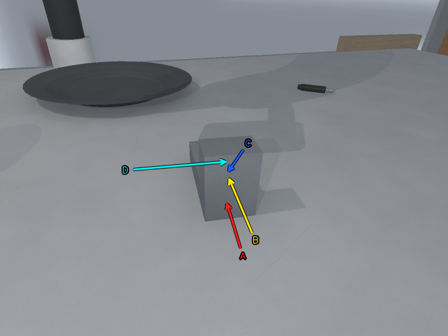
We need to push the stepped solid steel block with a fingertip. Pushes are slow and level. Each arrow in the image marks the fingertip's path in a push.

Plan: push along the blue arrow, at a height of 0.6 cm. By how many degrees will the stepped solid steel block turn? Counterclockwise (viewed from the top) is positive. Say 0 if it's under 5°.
25
